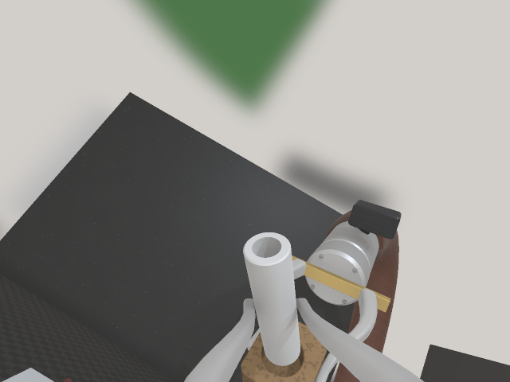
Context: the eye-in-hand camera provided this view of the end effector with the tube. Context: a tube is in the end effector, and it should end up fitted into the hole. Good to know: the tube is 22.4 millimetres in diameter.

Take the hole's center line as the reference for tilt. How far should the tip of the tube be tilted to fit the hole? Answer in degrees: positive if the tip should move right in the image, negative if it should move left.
-7.5°

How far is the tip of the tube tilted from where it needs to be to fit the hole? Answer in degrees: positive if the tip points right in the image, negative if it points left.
+7.5°

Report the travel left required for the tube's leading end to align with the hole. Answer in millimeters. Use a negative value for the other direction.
-0.5

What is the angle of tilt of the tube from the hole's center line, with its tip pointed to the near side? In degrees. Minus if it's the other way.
4.9

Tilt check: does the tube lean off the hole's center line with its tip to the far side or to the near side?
near side
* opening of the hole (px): [282, 353]
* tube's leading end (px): [282, 347]
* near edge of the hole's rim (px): [280, 375]
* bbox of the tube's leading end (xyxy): [264, 330, 300, 365]
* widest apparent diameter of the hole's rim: 44 px
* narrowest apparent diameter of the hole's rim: 40 px
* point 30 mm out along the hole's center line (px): [284, 330]
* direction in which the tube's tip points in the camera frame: [0.15, 0.83, 0.53]
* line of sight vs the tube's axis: 29.9°
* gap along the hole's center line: 10.1 mm
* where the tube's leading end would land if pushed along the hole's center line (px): [281, 354]
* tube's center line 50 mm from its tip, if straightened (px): [285, 302]
